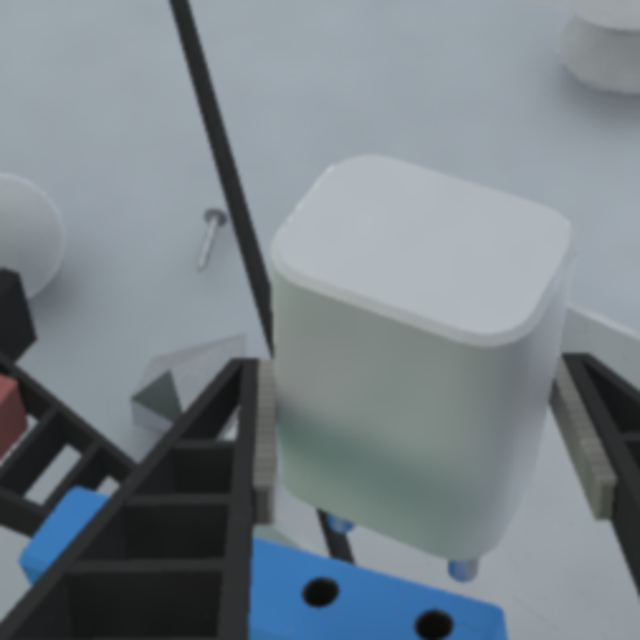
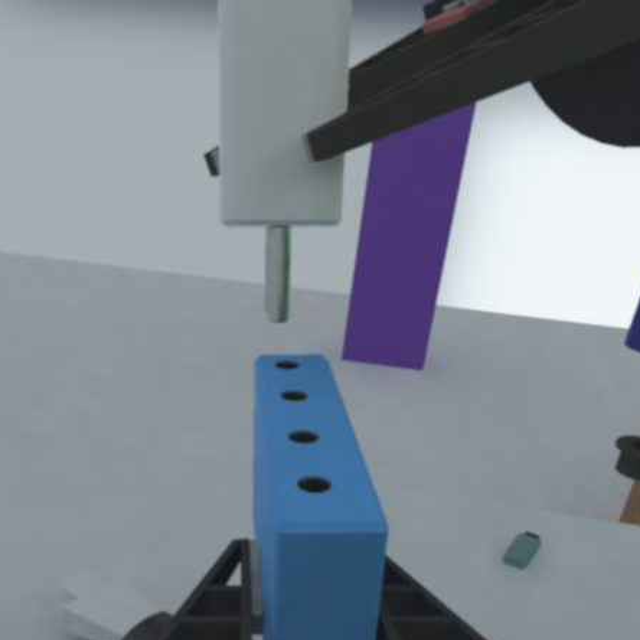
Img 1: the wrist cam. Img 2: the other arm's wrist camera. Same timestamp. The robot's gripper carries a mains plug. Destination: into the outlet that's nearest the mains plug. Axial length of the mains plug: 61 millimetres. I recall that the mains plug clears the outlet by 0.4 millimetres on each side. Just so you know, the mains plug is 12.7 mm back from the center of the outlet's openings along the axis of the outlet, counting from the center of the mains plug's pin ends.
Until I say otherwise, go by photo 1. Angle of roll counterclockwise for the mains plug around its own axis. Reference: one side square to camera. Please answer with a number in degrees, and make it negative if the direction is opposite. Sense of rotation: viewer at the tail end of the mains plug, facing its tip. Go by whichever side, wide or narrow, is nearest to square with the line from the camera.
-21

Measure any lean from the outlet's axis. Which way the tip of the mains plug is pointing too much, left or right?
It points too much to the left.

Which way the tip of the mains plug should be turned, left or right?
It should be turned to the right.

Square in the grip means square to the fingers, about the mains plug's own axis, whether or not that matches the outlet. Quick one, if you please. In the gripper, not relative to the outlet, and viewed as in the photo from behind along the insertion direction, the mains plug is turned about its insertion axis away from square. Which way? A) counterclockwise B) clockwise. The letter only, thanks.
B

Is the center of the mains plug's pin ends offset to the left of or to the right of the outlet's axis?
right

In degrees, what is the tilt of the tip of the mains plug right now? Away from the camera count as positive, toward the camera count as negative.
+7°

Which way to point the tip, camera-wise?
Toward the camera.

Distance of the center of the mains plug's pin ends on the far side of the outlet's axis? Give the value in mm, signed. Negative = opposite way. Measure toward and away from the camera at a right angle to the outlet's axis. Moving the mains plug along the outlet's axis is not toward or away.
0.0

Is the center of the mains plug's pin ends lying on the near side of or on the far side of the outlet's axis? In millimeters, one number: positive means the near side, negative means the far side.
0.0
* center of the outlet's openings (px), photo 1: (376, 608)
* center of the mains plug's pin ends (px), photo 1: (401, 546)
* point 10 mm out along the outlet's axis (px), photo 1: (365, 567)
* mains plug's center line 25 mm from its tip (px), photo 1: (409, 438)
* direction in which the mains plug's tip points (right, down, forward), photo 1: [0.01, 0.69, 0.72]
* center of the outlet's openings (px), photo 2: (290, 379)
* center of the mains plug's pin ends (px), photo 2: (276, 317)
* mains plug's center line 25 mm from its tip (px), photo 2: (278, 195)
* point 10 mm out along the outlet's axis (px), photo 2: (292, 336)
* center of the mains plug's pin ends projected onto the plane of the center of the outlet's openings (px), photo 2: (274, 372)
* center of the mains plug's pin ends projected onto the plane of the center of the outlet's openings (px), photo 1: (413, 599)

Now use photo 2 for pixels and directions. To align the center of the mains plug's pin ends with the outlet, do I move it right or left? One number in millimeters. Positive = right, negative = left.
3.7
